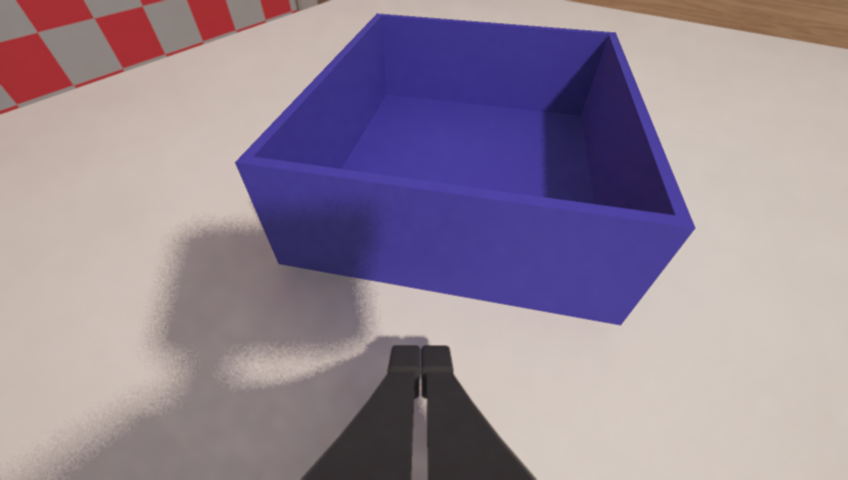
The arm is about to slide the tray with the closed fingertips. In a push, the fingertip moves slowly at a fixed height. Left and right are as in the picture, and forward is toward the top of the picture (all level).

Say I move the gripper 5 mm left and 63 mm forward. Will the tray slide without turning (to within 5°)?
No
